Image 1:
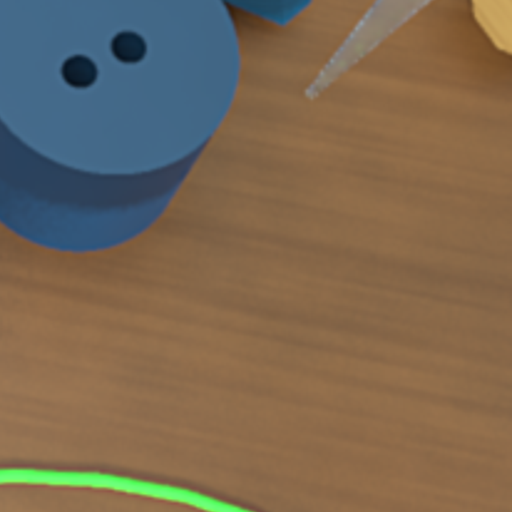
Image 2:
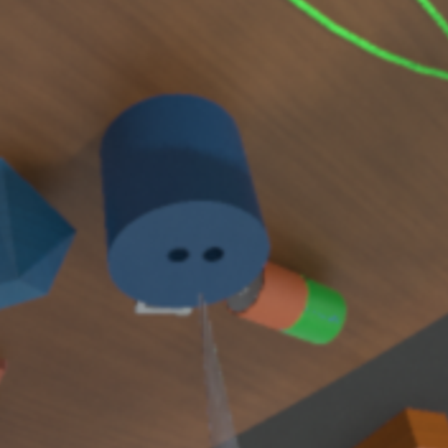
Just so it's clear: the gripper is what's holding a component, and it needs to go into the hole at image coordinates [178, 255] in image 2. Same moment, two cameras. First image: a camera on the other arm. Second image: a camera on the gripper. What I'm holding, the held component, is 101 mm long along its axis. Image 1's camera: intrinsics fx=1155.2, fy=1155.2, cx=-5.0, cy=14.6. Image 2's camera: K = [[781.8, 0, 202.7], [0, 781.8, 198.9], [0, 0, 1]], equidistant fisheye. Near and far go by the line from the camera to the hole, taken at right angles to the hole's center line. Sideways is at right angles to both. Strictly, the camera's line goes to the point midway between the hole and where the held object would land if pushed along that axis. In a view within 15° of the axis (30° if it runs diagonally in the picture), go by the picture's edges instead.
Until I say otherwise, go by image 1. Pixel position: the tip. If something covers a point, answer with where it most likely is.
(310, 94)
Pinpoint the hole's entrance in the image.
(128, 47)
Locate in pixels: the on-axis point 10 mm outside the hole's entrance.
(137, 24)
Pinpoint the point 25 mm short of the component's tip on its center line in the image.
(377, 24)
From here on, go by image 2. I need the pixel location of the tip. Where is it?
(200, 295)
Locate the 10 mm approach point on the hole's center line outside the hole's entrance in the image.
(182, 279)
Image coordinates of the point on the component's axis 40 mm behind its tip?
(222, 434)
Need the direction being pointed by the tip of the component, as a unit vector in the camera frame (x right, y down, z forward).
[-0.12, -0.67, 0.73]
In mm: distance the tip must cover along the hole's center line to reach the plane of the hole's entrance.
42.5 mm
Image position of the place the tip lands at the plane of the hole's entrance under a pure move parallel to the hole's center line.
(179, 177)
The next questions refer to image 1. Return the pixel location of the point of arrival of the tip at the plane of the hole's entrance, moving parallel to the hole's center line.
(239, 184)
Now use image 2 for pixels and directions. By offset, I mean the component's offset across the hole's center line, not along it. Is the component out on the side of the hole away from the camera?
No
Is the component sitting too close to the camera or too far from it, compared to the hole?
Too close
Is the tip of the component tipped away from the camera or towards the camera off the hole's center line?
Away
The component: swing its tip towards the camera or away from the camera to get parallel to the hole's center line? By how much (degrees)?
Towards, 2.9 degrees
